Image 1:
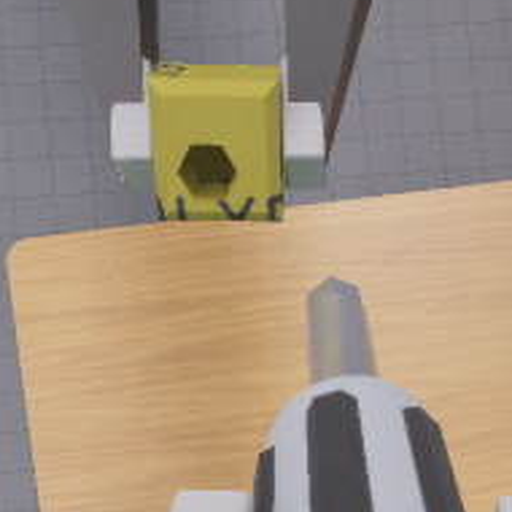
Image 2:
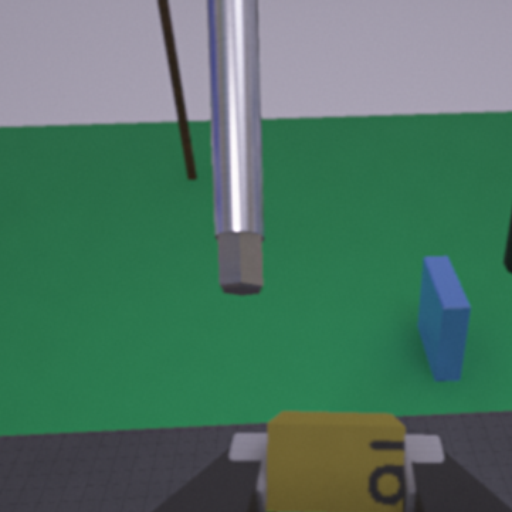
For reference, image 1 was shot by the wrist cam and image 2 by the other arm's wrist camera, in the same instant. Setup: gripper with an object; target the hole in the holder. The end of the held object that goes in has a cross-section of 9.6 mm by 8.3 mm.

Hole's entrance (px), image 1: [207, 172]
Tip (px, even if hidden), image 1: [335, 304]
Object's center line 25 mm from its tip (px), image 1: [341, 355]
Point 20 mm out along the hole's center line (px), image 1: [196, 204]
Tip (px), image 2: [241, 291]
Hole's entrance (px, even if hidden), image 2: [346, 418]
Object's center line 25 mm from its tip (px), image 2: [237, 157]
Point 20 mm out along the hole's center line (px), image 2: [349, 304]
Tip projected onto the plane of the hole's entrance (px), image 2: [239, 421]
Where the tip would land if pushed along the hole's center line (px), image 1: [335, 255]

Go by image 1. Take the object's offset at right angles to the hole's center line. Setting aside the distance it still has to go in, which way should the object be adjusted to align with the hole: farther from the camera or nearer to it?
Nearer

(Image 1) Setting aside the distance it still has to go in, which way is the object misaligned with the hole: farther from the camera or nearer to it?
Farther

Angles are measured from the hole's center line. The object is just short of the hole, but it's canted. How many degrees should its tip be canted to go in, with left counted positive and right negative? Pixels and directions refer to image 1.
-2°

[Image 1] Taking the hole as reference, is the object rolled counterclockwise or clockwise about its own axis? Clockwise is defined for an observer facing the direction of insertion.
Clockwise

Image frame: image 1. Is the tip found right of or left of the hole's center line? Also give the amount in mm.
24 mm right

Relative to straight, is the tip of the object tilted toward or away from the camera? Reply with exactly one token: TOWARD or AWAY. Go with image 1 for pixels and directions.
AWAY

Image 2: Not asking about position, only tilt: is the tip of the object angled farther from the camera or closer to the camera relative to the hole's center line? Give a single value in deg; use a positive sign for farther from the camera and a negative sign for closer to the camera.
3

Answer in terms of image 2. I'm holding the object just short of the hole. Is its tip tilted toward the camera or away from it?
Away from the camera.

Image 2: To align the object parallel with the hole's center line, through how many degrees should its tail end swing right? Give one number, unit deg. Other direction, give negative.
2

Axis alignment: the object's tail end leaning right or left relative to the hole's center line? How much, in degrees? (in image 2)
2° left

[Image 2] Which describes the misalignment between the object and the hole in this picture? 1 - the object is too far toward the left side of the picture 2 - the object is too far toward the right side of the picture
1

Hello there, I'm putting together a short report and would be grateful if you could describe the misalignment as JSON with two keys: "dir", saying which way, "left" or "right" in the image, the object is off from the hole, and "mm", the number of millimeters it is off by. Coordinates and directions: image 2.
{"dir": "left", "mm": 20}
